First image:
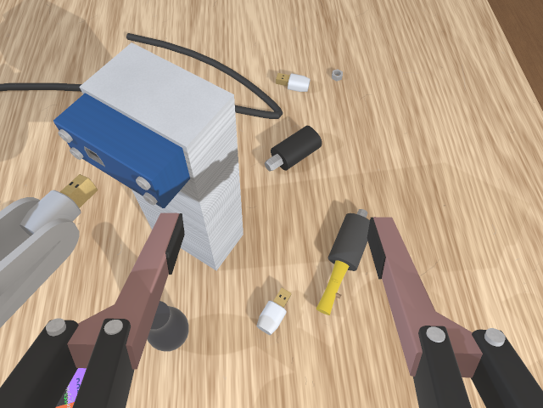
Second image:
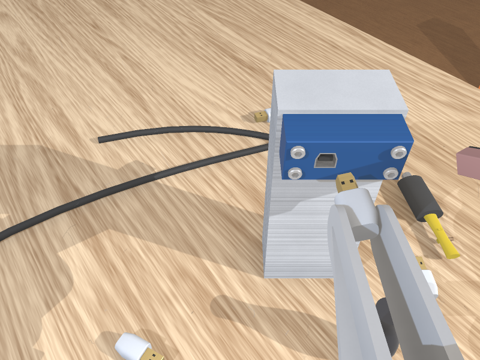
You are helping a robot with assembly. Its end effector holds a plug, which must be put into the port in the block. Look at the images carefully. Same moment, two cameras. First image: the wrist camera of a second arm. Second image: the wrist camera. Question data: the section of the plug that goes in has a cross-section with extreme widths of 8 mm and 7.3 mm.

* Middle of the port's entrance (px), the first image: x=93, y=155
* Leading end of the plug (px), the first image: x=88, y=181
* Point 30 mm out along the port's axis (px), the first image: x=41, y=206
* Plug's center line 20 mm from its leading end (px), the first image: x=52, y=215
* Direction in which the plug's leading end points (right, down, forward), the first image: [0.50, -0.70, 0.51]
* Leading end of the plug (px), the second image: x=344, y=179
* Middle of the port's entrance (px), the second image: x=326, y=160
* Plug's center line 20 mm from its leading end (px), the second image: x=356, y=212
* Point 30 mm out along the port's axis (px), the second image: x=337, y=212
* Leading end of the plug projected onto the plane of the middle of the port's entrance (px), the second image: x=340, y=162
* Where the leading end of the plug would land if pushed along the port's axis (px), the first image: x=105, y=164

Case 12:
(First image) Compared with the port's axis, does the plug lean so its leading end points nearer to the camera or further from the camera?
Further

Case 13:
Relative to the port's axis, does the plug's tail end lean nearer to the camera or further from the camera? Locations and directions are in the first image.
Nearer

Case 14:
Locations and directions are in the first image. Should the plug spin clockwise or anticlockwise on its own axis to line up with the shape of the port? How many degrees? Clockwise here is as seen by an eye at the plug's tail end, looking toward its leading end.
14° clockwise

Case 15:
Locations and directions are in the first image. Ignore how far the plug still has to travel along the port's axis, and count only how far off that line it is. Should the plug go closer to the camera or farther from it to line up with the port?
Farther

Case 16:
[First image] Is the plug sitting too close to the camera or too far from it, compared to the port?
Too close

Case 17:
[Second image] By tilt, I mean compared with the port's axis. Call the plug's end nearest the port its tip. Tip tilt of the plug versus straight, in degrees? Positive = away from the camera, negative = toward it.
+5°

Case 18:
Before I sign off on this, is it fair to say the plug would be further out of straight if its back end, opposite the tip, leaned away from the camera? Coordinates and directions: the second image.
No

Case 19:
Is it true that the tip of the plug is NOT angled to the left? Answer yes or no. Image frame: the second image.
no

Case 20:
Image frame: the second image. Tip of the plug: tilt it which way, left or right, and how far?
4° to the right
